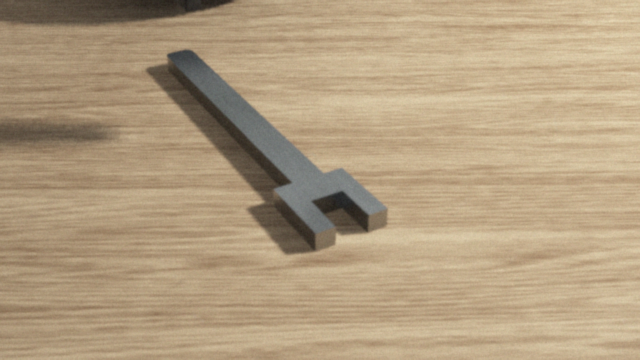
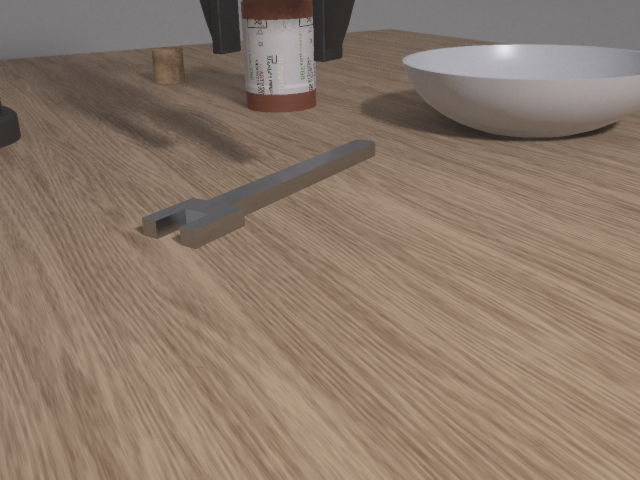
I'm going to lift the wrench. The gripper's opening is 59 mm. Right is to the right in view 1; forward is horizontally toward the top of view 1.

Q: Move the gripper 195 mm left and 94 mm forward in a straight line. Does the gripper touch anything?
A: Yes
